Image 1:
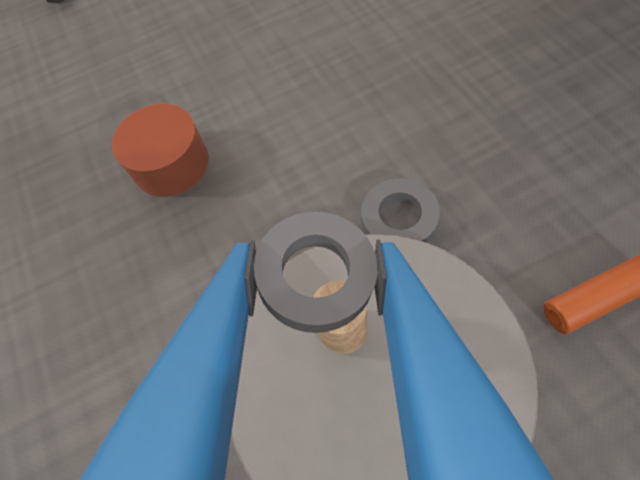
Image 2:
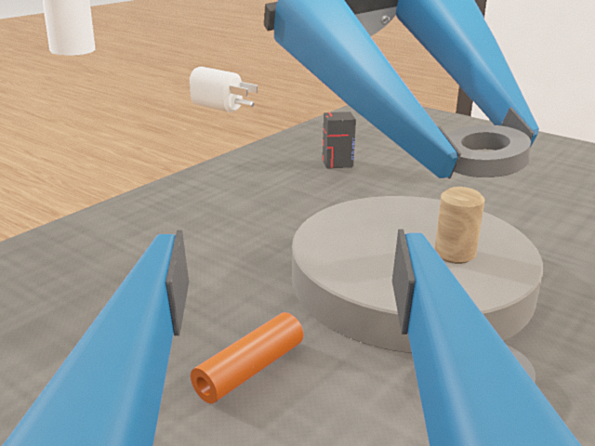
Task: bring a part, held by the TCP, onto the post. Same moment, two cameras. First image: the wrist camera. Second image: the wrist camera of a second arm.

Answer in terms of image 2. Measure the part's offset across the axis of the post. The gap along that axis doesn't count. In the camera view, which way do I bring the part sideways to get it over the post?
To the left

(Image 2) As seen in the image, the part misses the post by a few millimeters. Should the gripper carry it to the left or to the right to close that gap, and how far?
To the left, 7 mm

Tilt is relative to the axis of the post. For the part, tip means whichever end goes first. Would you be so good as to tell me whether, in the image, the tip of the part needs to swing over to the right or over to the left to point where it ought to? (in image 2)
It needs to swing 6° over to the left.

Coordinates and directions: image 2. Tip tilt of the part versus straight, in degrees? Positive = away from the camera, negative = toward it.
+5°

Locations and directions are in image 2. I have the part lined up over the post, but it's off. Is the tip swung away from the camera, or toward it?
Away from the camera.

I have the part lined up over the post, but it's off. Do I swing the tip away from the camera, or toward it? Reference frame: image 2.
Toward the camera.
